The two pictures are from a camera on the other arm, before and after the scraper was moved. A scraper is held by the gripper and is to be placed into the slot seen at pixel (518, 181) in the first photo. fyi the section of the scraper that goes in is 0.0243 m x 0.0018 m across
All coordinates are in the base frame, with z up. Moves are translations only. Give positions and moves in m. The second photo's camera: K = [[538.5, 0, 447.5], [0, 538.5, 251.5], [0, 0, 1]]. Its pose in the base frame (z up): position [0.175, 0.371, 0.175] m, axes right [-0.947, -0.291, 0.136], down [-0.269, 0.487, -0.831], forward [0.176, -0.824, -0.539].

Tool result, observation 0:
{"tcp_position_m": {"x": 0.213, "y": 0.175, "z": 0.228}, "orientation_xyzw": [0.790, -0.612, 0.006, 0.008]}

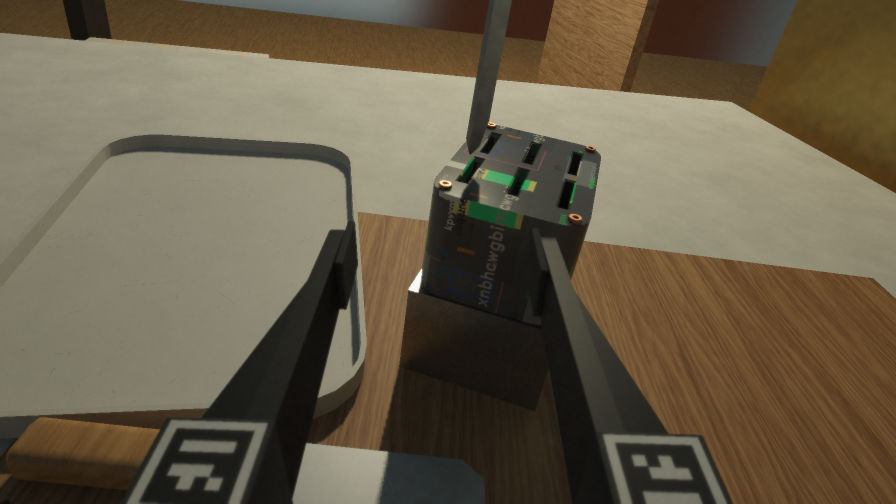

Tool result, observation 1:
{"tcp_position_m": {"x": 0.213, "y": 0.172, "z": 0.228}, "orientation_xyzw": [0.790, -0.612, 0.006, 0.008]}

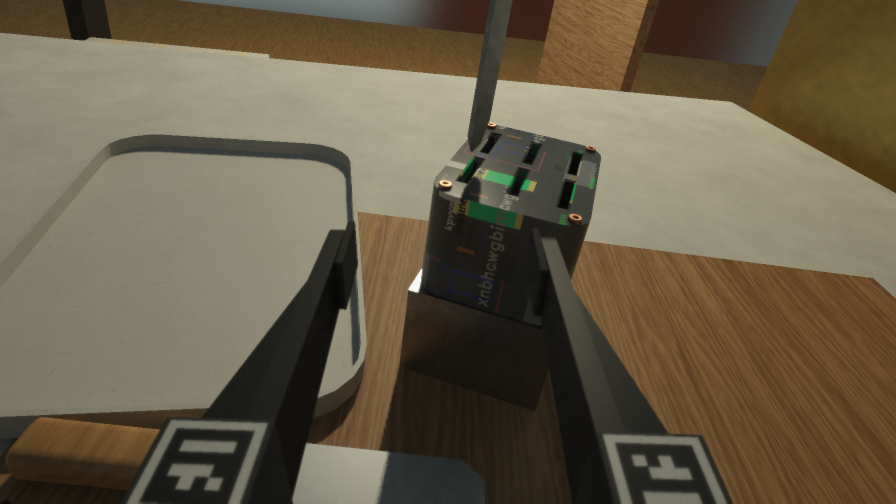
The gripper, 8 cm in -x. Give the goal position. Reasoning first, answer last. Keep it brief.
Now at {"x": 0.213, "y": 0.172, "z": 0.228}
Move by {"x": -0.080, "y": 0.000, "z": 0.000}
x: 0.213 - 0.080 = 0.133
y: 0.172 + 0.000 = 0.172
z: 0.228 + 0.000 = 0.228
Answer: {"x": 0.133, "y": 0.172, "z": 0.228}
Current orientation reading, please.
[0.790, -0.612, 0.006, 0.008]
